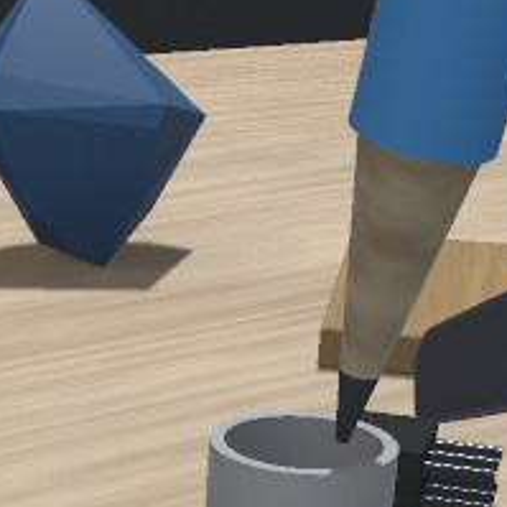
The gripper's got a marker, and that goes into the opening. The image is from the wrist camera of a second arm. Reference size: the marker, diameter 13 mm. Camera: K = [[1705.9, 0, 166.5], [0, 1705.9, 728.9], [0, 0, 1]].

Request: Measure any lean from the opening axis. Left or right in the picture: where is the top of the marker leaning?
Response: Right
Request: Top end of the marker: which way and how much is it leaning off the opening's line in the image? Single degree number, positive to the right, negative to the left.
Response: 8.7°
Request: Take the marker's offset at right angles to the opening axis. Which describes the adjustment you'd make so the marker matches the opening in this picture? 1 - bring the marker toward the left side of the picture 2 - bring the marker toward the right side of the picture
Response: 1
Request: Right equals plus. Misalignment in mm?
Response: 3.6 mm
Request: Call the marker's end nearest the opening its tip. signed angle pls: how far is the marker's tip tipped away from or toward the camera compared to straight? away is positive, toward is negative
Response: +8.0°
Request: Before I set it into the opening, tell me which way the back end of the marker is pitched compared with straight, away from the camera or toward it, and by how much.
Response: Toward the camera by 8.0°
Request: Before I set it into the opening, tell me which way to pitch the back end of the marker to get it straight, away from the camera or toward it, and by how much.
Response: Away from the camera by 8.0°
